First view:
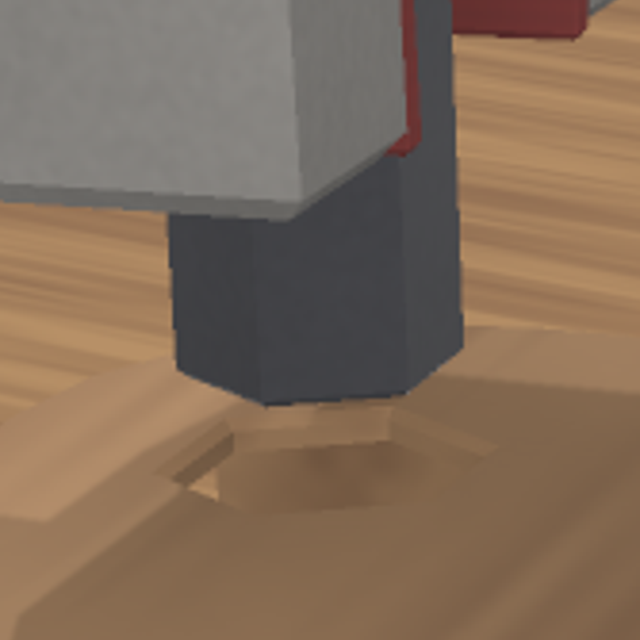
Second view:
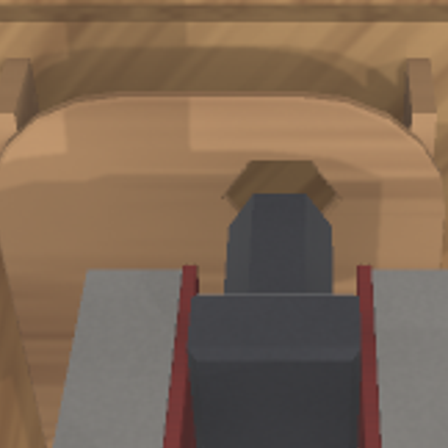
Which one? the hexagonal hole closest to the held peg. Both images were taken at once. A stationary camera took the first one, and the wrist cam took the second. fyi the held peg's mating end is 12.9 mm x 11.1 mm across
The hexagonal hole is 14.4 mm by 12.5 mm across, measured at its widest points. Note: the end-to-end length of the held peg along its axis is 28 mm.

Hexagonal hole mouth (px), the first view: (326, 458)
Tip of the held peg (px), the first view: (321, 365)
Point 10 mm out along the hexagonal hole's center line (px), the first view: (315, 243)
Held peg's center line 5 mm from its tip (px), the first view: (315, 257)
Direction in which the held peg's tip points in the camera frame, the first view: [0.03, 0.92, 0.40]
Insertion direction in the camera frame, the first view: [0.02, 0.92, 0.40]
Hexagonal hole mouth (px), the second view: (281, 200)
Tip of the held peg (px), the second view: (280, 224)
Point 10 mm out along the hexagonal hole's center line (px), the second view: (279, 257)
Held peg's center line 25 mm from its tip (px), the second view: (276, 388)
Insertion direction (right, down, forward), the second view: [0.00, -0.63, 0.78]
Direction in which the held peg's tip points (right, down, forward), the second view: [0.00, -0.63, 0.78]
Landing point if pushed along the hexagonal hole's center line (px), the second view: (281, 199)
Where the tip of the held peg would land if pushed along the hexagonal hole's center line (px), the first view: (325, 458)

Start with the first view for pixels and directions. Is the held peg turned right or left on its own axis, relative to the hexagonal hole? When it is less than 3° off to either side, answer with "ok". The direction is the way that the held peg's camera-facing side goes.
ok

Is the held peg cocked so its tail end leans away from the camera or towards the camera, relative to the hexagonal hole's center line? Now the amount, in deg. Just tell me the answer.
0.0°
